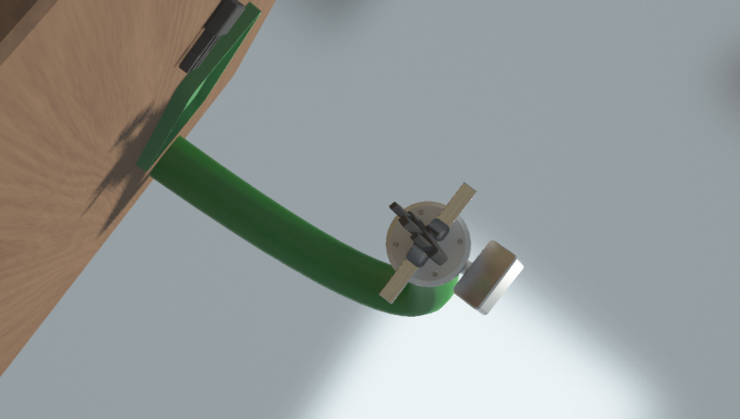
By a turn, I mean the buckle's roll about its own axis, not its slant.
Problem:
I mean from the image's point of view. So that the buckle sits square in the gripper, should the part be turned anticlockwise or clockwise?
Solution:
anticlockwise
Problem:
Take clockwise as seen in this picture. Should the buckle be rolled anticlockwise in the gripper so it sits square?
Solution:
yes
